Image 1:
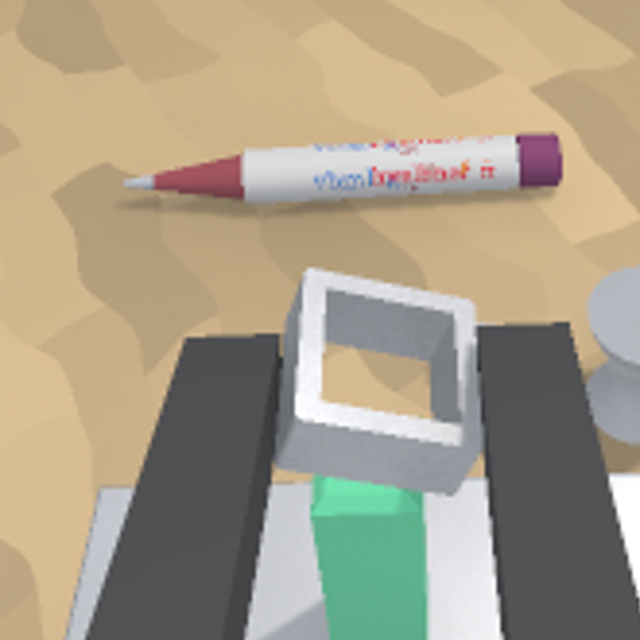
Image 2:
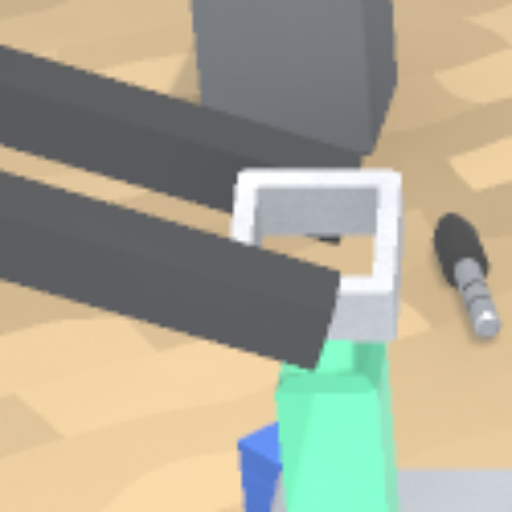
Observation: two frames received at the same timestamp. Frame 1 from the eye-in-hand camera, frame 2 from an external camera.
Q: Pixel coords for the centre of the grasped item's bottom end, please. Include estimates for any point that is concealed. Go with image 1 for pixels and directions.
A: (367, 404)
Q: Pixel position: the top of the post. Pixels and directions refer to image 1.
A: (367, 456)
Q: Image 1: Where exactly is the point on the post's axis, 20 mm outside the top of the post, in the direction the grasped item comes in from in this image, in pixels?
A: (359, 375)
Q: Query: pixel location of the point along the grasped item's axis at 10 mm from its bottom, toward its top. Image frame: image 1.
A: (388, 360)
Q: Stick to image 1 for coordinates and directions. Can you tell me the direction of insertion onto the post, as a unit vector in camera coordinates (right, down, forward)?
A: [0.00, 0.77, 0.64]
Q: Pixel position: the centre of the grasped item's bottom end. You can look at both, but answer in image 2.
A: (319, 280)
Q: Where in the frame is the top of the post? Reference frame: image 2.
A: (330, 356)
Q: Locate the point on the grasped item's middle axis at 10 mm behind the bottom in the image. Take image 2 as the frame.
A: (314, 236)
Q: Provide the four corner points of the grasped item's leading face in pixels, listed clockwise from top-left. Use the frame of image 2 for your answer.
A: (244, 220), (405, 220), (396, 342), (230, 341)
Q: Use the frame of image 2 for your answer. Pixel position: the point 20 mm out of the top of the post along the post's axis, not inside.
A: (320, 244)
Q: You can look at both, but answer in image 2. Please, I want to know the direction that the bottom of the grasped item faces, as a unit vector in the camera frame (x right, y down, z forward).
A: [0.04, 0.62, 0.78]
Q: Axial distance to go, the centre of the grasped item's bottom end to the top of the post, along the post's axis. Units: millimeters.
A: 14 mm
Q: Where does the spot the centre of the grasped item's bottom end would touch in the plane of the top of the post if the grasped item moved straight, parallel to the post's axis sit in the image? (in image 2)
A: (326, 358)
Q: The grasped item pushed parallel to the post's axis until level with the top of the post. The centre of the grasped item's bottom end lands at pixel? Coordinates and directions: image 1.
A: (372, 460)
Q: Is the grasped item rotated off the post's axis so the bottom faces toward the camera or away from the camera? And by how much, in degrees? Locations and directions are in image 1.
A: Toward, 0.1°
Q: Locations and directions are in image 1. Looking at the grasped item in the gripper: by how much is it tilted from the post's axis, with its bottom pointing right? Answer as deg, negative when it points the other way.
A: -19.8
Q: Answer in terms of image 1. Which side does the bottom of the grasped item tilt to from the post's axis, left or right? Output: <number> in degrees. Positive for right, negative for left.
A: -19.8
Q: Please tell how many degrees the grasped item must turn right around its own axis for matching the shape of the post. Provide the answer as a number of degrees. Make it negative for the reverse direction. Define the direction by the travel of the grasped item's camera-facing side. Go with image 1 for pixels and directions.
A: -0.9
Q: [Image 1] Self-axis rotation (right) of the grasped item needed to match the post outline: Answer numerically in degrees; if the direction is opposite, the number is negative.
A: -0.9
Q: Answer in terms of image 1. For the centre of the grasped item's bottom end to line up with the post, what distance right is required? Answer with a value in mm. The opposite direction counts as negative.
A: -1
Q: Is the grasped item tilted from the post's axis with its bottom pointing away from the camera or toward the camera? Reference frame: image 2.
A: Away
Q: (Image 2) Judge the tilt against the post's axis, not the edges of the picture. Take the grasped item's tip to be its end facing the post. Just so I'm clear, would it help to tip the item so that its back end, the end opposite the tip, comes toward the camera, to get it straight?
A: No
